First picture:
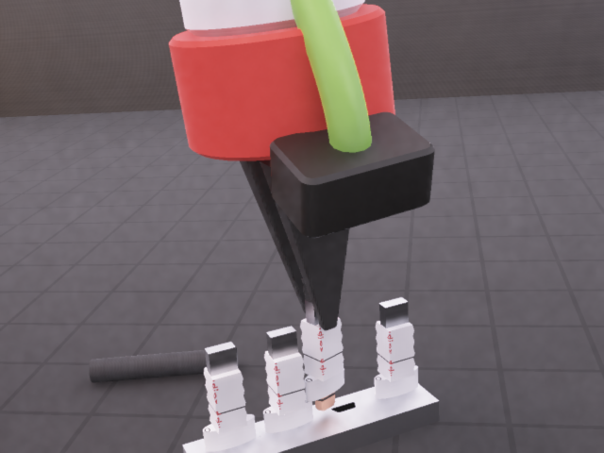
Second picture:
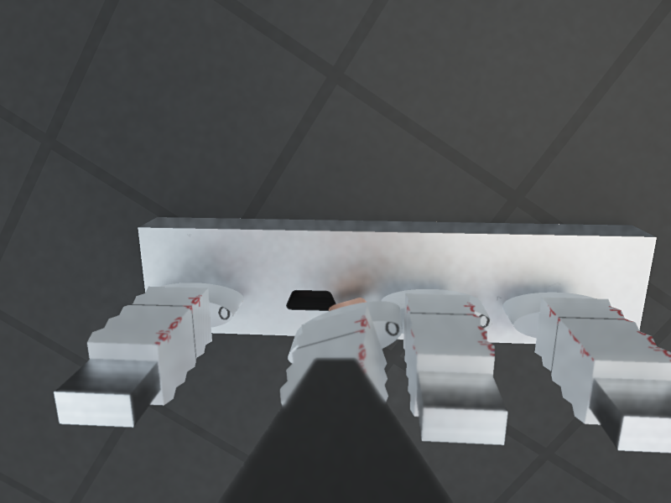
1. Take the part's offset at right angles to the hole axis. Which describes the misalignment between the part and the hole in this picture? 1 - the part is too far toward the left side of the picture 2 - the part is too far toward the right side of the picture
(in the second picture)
2

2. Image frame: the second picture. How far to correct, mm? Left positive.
8.6 mm

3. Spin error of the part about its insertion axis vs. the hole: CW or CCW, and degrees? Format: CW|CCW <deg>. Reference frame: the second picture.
CCW 19
